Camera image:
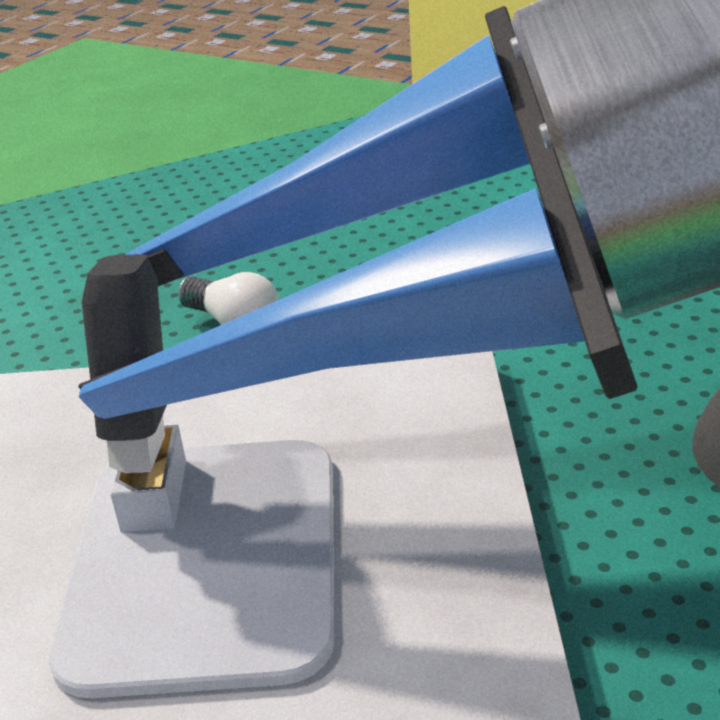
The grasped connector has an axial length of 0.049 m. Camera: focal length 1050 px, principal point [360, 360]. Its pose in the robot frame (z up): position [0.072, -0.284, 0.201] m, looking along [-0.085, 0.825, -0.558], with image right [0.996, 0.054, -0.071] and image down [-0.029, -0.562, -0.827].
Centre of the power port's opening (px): [145, 457]
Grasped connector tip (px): [137, 454]
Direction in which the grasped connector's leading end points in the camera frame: [0.03, 0.95, 0.30]
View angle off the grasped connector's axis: 68°
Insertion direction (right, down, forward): [0.07, 0.83, 0.56]
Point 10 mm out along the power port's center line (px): [138, 427]
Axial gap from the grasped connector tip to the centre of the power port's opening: 6 mm
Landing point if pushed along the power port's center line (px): [141, 472]
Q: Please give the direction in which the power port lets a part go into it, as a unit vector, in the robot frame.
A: [0.00, 0.00, -1.00]
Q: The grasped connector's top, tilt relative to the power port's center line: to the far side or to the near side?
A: Far side
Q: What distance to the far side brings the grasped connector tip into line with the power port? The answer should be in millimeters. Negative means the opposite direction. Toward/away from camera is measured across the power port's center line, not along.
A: 6
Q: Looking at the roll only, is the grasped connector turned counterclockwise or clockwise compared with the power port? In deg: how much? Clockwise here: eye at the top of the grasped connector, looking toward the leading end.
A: Counterclockwise, 1°
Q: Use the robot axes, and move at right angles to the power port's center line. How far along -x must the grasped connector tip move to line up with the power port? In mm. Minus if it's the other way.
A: 0
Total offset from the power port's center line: 6 mm
